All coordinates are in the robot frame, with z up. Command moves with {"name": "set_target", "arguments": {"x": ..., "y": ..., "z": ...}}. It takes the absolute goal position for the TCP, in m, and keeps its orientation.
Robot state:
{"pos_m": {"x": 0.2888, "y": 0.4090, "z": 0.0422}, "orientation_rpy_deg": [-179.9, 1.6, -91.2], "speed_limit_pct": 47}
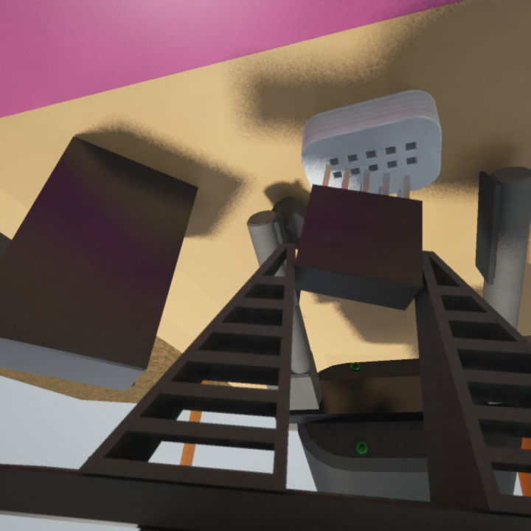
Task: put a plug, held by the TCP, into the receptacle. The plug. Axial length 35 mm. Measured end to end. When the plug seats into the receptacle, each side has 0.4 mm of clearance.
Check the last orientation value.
[-179.9, 1.6, -91.2]
